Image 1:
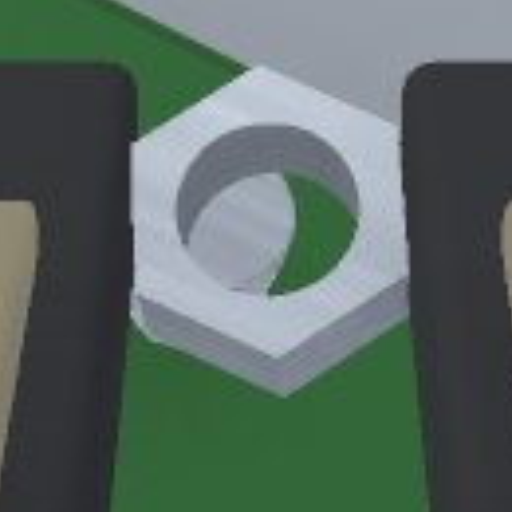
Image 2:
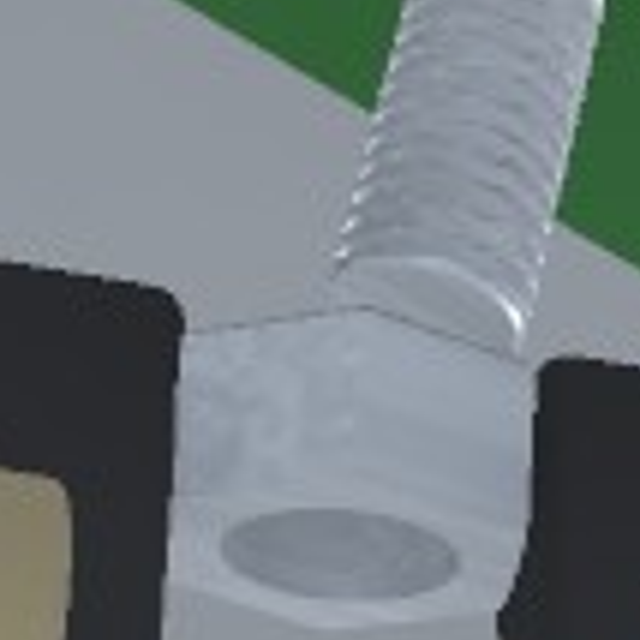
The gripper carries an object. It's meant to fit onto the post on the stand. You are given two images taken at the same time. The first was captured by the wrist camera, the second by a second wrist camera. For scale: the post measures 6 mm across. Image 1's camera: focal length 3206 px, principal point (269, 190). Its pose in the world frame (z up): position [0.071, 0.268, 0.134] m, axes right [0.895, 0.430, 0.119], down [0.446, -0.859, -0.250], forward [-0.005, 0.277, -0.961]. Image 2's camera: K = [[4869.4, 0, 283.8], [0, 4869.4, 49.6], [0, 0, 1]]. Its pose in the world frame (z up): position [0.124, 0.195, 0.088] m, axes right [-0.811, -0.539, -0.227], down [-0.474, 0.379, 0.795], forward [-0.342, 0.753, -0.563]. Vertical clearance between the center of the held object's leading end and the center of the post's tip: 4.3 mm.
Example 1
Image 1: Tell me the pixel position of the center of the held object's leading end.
(274, 256)

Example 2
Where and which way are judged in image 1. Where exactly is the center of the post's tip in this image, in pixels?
(221, 213)

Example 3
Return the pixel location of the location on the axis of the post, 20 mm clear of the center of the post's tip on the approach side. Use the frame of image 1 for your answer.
(285, 63)

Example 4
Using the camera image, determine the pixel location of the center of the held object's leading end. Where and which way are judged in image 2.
(352, 384)

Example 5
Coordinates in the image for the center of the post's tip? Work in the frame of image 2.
(424, 319)

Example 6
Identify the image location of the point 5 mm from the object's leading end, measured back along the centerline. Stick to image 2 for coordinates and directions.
(340, 552)

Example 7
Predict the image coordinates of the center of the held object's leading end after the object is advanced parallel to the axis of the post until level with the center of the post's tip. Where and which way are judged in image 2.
(385, 257)

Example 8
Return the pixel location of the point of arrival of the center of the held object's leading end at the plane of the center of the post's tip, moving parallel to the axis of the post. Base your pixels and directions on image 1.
(261, 281)

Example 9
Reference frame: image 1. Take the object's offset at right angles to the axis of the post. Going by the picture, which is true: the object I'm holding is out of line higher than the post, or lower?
lower

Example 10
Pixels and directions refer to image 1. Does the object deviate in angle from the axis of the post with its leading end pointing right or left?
right

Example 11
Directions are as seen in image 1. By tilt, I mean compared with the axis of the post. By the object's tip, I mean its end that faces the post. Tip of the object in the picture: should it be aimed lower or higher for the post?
higher

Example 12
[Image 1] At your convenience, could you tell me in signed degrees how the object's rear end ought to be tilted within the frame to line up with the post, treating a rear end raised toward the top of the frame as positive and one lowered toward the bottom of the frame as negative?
-6°
